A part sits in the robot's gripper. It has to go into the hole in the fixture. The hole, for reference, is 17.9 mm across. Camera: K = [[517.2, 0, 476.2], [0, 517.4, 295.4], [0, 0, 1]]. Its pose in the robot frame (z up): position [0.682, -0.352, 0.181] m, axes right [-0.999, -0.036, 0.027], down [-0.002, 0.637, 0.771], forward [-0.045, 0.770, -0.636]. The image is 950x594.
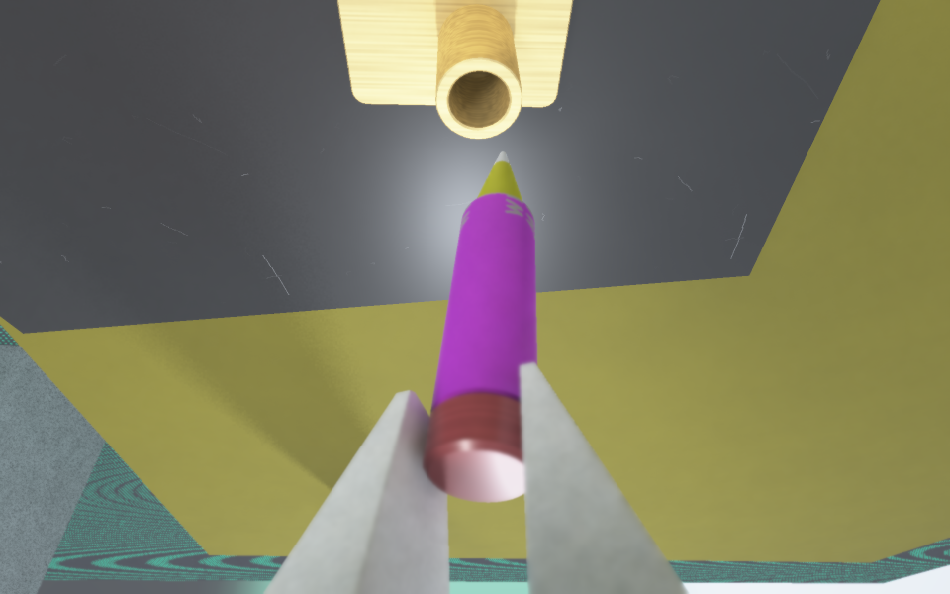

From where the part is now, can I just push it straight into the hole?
Not yet. Tilt the part's tail end 4.9 degrees to the right and 7.9 degrees away from the viewer, pivoting on its leading end. Move the part 0.5 cm to the left and 0.3 cm toward the viewer. Then push it straight in.
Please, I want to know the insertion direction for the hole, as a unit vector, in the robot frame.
[0.00, 0.00, -1.00]
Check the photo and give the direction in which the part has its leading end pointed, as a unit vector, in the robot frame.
[-0.10, 0.12, -0.99]
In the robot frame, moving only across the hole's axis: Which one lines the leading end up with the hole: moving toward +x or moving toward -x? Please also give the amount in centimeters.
+x, 0.6 cm
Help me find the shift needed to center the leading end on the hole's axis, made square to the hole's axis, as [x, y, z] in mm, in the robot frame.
[5.8, -2.3, 0.0]
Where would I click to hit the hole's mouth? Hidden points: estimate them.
(479, 101)
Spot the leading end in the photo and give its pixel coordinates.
(502, 154)
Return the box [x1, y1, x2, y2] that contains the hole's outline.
[448, 72, 509, 128]
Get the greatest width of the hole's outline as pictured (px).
61 px
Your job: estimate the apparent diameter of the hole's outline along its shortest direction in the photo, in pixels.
56 px
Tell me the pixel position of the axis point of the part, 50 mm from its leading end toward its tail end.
(494, 275)
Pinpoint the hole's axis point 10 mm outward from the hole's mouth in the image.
(480, 120)
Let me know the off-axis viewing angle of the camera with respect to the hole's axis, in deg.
30.0 degrees
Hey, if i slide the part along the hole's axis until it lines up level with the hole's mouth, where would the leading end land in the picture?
(498, 109)
